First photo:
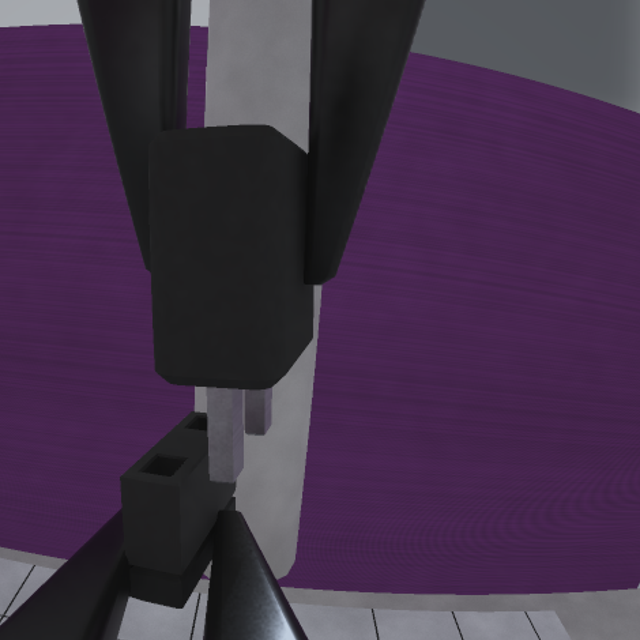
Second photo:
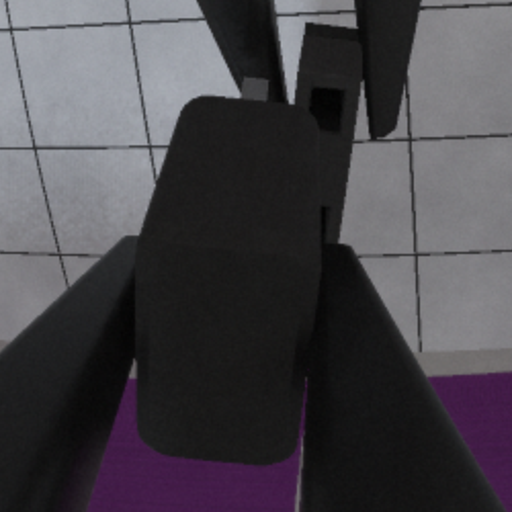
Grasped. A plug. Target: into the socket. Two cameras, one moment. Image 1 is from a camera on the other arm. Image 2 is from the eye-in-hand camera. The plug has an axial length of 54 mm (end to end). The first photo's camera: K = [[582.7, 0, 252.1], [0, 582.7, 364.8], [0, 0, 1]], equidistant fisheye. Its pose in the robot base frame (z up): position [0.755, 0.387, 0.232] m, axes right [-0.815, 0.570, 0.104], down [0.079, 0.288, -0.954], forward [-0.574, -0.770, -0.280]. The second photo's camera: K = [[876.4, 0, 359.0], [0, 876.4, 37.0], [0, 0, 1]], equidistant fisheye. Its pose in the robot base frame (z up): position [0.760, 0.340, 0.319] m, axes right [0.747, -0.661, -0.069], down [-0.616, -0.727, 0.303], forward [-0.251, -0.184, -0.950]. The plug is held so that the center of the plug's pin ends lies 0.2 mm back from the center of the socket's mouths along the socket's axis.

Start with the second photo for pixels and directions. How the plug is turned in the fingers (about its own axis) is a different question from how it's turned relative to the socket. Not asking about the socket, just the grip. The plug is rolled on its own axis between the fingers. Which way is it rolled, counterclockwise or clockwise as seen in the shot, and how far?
Clockwise, 6°
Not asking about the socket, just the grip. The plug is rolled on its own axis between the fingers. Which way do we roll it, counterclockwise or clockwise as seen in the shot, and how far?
Counterclockwise, 6°
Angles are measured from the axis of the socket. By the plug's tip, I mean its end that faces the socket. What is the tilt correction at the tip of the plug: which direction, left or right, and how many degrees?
Right, 2°
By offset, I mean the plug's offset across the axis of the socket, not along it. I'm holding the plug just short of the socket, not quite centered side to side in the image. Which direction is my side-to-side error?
Leftward.
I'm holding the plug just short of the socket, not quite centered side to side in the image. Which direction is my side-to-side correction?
Rightward.
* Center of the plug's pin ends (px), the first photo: x=244, y=451
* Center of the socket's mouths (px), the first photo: x=185, y=441
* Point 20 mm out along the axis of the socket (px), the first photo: x=185, y=337
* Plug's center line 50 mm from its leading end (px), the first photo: x=241, y=165
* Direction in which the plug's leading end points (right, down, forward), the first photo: [0.01, 0.97, 0.24]
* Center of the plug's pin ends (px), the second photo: x=249, y=154
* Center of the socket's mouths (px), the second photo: x=317, y=169
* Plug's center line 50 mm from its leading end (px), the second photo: x=223, y=345
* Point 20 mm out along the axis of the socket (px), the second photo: x=313, y=232
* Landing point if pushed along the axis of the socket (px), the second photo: x=249, y=154
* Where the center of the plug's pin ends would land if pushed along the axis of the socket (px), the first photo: x=244, y=452
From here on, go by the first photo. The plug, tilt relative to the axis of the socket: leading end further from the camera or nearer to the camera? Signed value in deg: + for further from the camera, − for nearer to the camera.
-1
